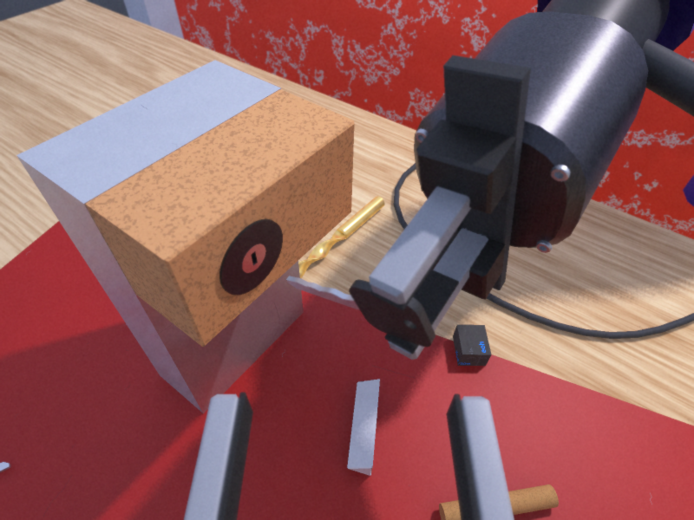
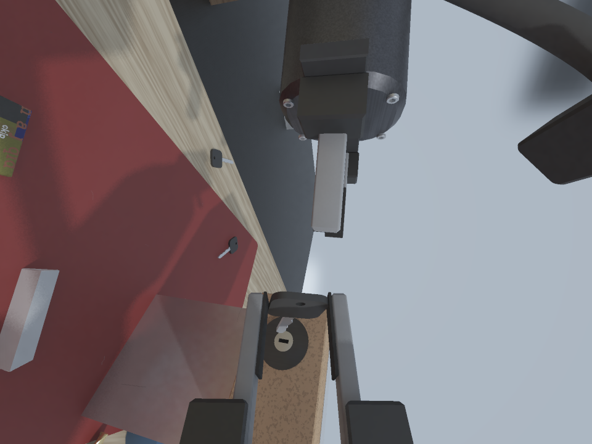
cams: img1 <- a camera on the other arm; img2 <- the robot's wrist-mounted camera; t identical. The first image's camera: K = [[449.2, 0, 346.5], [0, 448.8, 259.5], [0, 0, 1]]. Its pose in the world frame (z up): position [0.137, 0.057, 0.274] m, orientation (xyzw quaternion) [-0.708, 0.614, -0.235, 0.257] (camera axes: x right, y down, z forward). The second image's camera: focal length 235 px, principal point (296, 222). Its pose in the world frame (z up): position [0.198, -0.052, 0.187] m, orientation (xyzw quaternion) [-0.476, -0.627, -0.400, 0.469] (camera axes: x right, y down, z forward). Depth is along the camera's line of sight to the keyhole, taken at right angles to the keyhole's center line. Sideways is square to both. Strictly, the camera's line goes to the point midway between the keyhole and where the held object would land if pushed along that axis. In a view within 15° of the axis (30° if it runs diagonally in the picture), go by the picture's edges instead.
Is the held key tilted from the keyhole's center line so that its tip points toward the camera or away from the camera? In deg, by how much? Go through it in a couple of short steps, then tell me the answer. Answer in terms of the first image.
If it were straight, the held key would be seen about 63° from end-on
It's seen about 45° from end-on
Its back end leans 63 - 45 = 18° toward the camera, so its tip points away from the camera
So: 18° away

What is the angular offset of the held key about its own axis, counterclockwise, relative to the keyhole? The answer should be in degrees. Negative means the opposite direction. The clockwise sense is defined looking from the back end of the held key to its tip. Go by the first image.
11

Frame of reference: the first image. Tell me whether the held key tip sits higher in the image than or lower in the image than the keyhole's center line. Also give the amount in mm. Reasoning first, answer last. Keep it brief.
Tip at (288, 279), keyhole at (254, 258)
Gap along the axis ≈ 17.6 mm
Pushed straight in, it lands at (252, 256)
Its miss has a component of 0.8 px up in the image
Scale that way ≈ 2.73 px/mm
Offset = 0.8 / 2.73 = 0.3 mm
So: 0.3 mm higher

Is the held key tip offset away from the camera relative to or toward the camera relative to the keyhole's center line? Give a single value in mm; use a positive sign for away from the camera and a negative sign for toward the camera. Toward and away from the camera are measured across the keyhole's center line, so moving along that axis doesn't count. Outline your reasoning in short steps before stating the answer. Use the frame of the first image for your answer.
The first image: tip at (288, 279), keyhole at (254, 258)
The second image: tip at (280, 331), keyhole at (283, 340)
Let g be the gap along the axis, d the offset away from the first image's camera, and s the offset downward in the first image
s ≈ -0.3 mm
In the first image it looks 14.0 mm out along the axis: 0.84 g + 0.54 d = 14.0
In the second image it looks 1.4 mm across the axis (right is positive): -0.96 d + 0.3 s = 1.4
Solving: g = 17.7 mm, d = -1.6 mm
So: -1.6
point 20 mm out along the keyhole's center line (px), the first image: (295, 284)
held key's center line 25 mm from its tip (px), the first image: (342, 297)
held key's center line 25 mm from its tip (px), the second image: (288, 318)
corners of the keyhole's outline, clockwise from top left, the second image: (279, 338), (288, 340), (288, 343), (278, 341)
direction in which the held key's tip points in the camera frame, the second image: [-0.21, 0.60, 0.77]
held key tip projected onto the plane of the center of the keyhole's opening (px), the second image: (286, 340)
